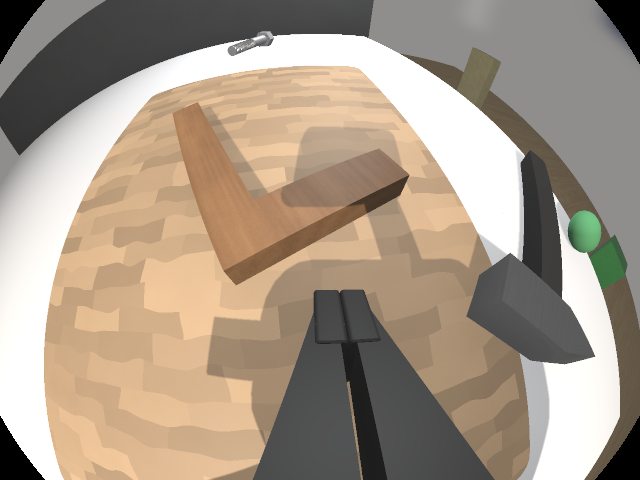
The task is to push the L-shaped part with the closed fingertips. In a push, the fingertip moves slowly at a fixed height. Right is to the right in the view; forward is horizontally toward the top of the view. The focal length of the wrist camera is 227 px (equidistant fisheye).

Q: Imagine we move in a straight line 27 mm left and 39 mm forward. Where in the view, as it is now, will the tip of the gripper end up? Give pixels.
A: (273, 220)

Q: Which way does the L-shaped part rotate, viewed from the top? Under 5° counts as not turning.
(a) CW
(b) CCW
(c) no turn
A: c

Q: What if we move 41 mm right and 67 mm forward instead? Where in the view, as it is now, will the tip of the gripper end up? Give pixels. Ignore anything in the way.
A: (406, 182)

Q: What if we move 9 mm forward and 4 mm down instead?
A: (335, 291)

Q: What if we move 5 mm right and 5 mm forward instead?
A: (351, 298)

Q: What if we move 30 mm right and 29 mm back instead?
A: (419, 380)
